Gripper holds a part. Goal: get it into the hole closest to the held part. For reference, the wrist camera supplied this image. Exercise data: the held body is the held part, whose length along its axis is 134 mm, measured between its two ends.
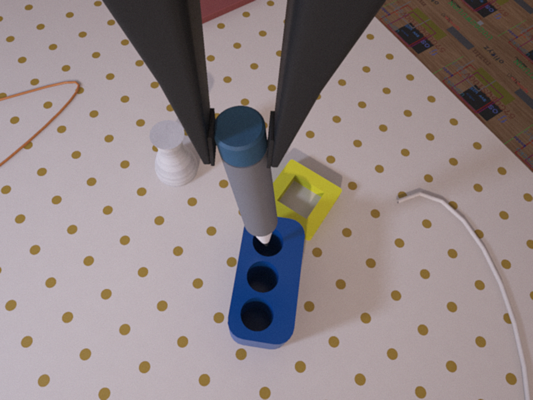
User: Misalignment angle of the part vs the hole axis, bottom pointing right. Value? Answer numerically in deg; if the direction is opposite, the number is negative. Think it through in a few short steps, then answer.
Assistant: Bottom at (266, 244)
50 mm back along its center line: (259, 215)
If it were straight, that would be at (271, 215)
The difference has a component of 11.6 px left
At about 1.92 px/mm, that's 11.6 / 1.92 = 6.0 mm
Its upper end leans asin(6.0 / 50) = 7° that way, so its bottom points right
Final answer: +7

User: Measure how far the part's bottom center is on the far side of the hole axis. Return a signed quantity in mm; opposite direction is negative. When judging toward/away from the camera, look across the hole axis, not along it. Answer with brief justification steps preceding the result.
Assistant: Bottom at (266, 244), hole at (267, 241)
Gap along the axis ≈ 4.9 mm
Pushed straight in, it lands at (265, 246)
Its miss has a component of 5.6 px towards the camera
Scale that way ≈ 1.49 px/mm
Offset = 5.6 / 1.49 = 3.8 mm
Final answer: -3.8

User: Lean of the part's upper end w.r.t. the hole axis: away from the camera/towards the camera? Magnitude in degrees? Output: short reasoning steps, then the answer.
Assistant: Bottom at (266, 244)
50 mm back along its center line: (259, 215)
If it were straight, that would be at (271, 215)
The difference has a component of 2.4 px towards the camera
At about 1.79 px/mm, that's 2.4 / 1.79 = 1.3 mm
Its upper end leans asin(1.3 / 50) = 1° that way, so its bottom points away from the camera
Final answer: 1° towards
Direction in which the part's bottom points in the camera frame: [0.08, 0.40, 0.91]
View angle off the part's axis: 18°
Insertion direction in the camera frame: [-0.04, 0.40, 0.91]
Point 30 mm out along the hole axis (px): (270, 225)
